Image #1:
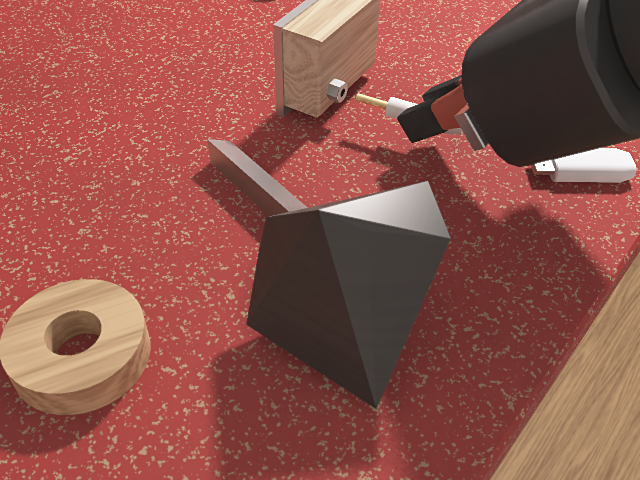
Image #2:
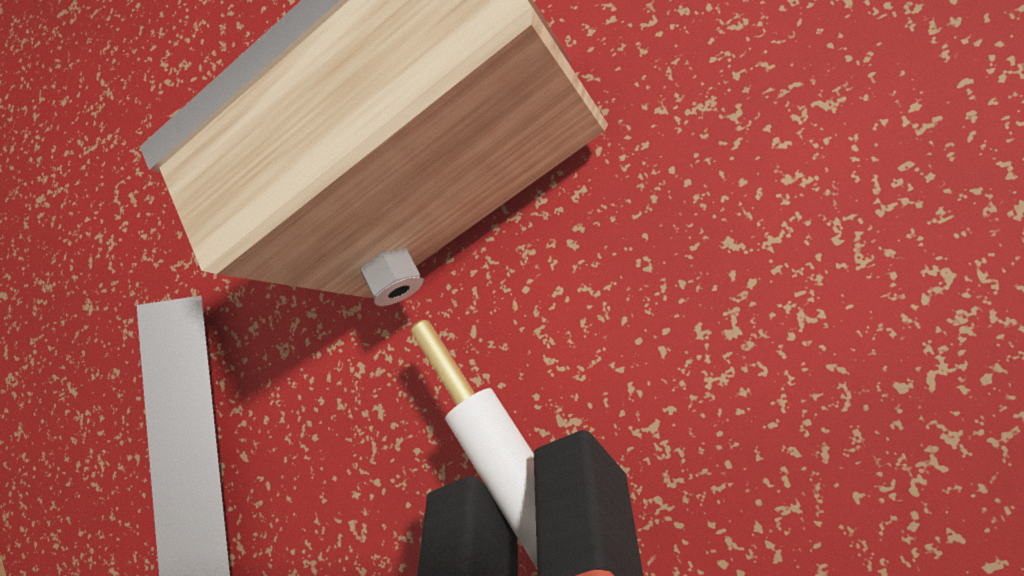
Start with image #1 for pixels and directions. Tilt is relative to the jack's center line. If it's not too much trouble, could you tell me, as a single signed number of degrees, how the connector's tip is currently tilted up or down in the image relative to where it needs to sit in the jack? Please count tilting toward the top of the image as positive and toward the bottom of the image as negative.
-3°

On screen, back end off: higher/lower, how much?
Higher, 3°

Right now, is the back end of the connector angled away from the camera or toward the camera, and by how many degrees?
Away from the camera, 4 degrees

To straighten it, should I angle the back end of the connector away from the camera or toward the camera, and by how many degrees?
Toward the camera, 4 degrees
